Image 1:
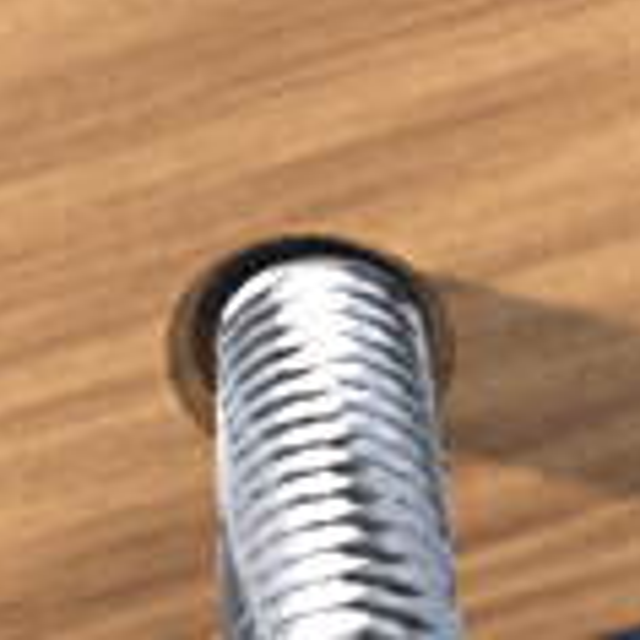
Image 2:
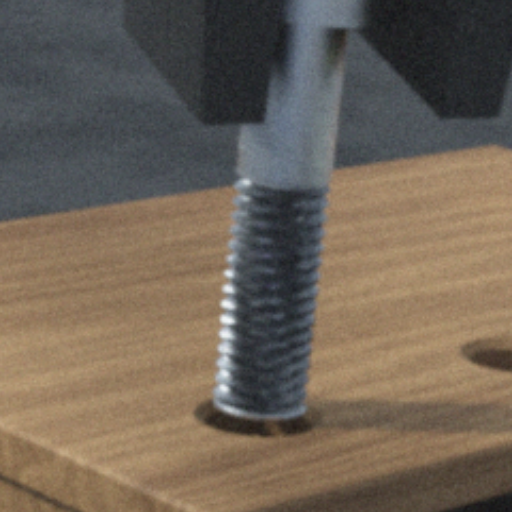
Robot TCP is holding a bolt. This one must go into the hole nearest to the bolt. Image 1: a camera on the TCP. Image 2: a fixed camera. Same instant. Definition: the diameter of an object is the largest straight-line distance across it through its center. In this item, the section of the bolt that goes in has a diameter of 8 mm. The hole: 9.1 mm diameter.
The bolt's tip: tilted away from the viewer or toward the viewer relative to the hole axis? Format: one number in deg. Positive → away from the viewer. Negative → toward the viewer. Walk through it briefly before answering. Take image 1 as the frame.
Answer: If it were straight, the bolt would be seen about 39° from end-on
It's seen about 39° from end-on
Its tail end leans 39 - 39 = 0°
Answer: 0

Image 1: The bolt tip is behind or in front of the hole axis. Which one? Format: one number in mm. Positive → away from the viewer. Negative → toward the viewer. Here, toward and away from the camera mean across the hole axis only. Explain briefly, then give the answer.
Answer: Image 1: tip at (319, 338), hole at (310, 352)
Image 2: tip at (258, 408), hole at (259, 415)
Let g be the gap along the axis, d the offset away from image 1's camera, and s the offset to the right in image 1
s ≈ 0.3 mm
In image 1 it looks -0.5 mm out along the axis: 0.63 g + 0.77 d = -0.5
In image 2 it looks 0.6 mm out along the axis: 0.95 g - 0.3 d + 0.12 s = 0.6
Solving: g = 0.3 mm, d = -0.9 mm
Answer: -0.9

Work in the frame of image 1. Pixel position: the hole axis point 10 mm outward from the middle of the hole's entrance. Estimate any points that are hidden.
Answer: (309, 546)

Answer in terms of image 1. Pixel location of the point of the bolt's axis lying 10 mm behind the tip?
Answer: (333, 531)

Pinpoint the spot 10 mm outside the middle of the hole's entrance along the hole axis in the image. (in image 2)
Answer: (265, 302)

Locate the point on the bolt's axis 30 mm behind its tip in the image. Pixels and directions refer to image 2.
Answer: (296, 61)

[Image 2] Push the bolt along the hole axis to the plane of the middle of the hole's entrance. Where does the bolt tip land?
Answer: (258, 411)

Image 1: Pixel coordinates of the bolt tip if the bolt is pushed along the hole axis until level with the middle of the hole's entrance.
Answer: (319, 332)

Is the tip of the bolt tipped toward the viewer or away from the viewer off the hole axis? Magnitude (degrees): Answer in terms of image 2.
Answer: Toward, 1°
